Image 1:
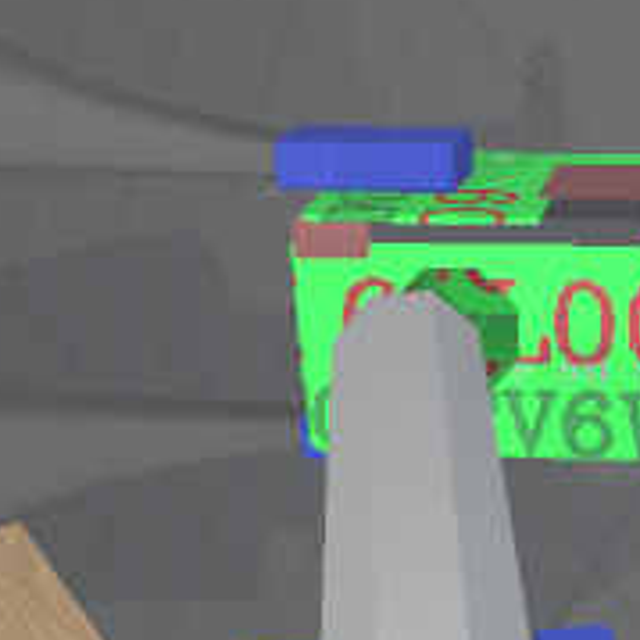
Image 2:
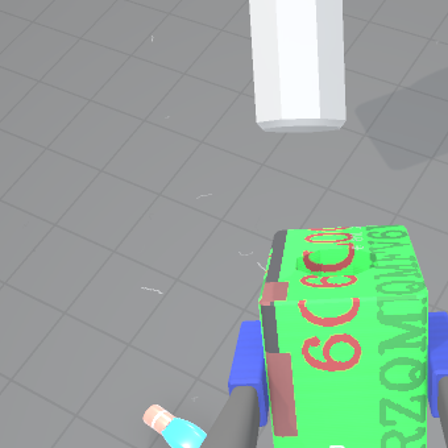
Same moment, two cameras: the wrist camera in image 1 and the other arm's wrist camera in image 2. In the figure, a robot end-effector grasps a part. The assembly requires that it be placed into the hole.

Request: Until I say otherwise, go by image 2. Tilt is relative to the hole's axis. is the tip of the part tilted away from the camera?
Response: no
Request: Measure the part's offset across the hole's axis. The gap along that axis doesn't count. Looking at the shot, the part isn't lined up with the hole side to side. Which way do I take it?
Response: Right
